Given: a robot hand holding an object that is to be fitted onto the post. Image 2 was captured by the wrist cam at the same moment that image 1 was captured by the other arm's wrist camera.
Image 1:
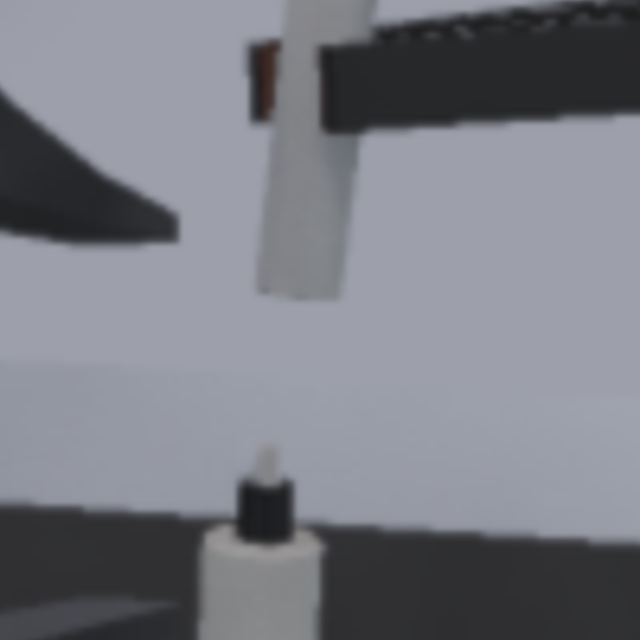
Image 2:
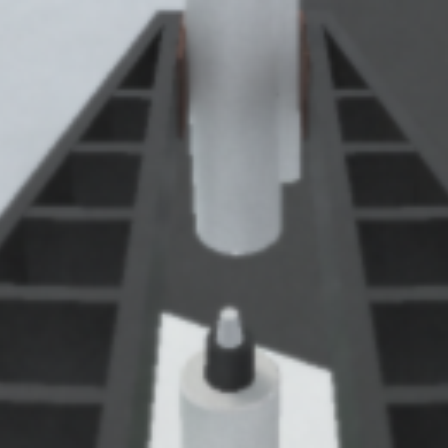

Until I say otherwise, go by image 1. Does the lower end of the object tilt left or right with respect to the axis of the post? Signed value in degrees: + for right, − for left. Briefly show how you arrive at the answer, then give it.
Lower end at (297, 294)
30 mm back along its center line: (325, 55)
If it were straight, that would be at (310, 54)
The difference has a component of 14.7 px right
At about 8.12 px/mm, that's 14.7 / 8.12 = 1.8 mm
Its top leans asin(1.8 / 30) = 3° that way, so its lower end points left
Answer: -3
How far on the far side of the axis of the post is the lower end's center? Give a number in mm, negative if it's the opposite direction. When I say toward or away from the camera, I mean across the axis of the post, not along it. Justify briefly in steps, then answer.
Image 1: lower end at (297, 294), post at (268, 443)
Image 2: lower end at (239, 227), post at (229, 313)
Let g be the gap along the axis, d the offset away from image 1's camera, and s the offset to the right in image 1
s ≈ 2.7 mm
In image 1 it looks 18.9 mm out along the axis: 0.98 g + 0.22 d = 18.9
In image 2 it looks 1.3 mm across the axis (right is positive): 0.85 d - 0.53 s = 1.3
Solving: g = 18.6 mm, d = 3.2 mm
Answer: 3.2
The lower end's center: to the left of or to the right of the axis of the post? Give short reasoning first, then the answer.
Lower end at (297, 294), post at (268, 443)
Gap along the axis ≈ 18.6 mm
Pushed straight on, it lands at (289, 439)
Its miss has a component of 21.1 px right
Scale that way ≈ 7.92 px/mm
Offset = 21.1 / 7.92 = 2.7 mm
Answer: right
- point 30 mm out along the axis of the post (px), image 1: (280, 205)
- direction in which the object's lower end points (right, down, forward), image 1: [-0.11, 0.97, 0.22]
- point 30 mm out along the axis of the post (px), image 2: (228, 140)
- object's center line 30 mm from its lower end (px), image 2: (232, 37)
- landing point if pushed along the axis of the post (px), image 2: (239, 332)
